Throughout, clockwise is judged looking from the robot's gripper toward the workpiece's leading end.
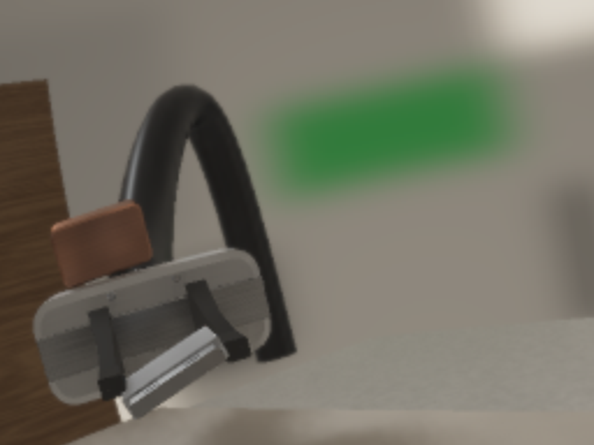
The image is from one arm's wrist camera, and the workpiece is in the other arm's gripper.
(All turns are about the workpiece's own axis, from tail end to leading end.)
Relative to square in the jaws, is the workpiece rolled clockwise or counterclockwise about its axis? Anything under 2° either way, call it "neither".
Clockwise
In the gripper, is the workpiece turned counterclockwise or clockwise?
Clockwise
